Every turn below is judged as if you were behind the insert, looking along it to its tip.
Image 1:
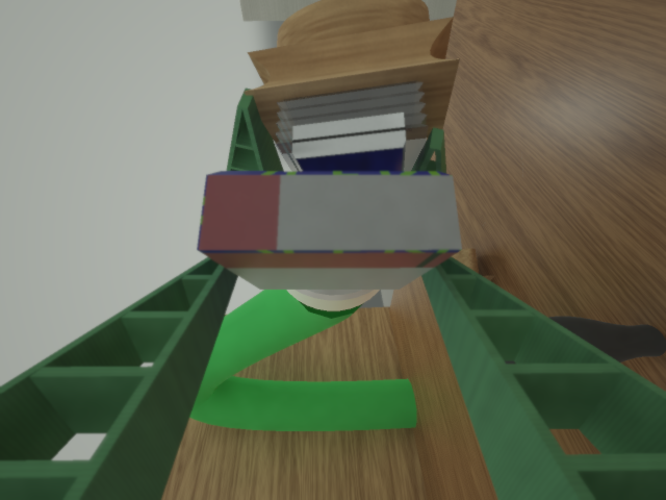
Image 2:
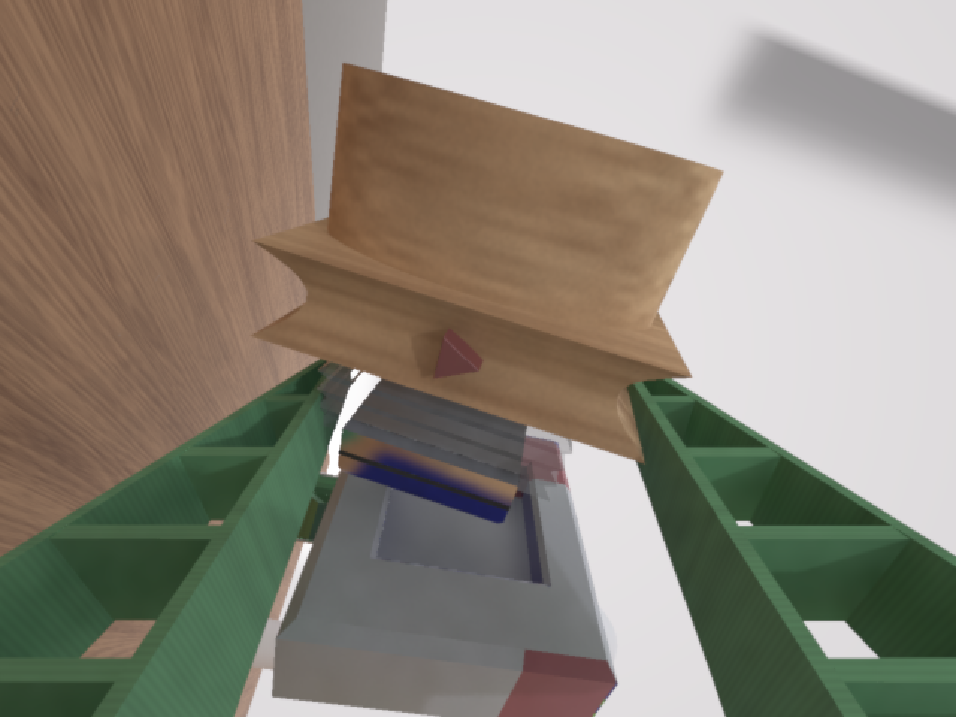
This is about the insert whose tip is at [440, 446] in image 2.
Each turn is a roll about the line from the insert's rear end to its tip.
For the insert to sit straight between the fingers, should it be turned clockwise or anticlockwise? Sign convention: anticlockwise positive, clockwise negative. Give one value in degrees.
11
